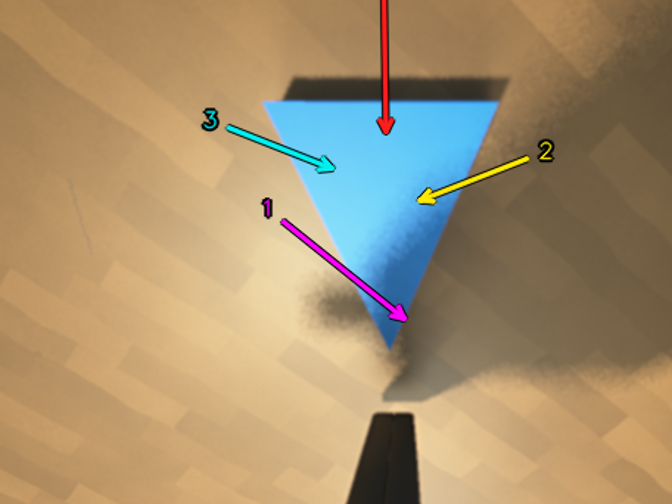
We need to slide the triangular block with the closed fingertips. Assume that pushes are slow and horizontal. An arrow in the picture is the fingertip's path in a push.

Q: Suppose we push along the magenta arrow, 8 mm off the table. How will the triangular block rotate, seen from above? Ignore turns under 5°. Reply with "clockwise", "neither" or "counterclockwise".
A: counterclockwise
